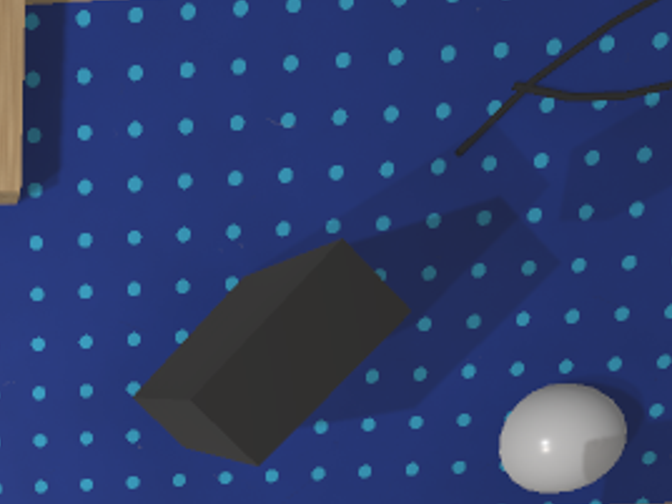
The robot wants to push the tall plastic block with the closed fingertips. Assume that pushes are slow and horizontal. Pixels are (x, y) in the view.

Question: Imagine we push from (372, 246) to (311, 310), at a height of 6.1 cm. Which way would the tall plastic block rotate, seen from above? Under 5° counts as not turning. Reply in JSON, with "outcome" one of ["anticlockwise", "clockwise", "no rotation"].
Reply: {"outcome": "no rotation"}
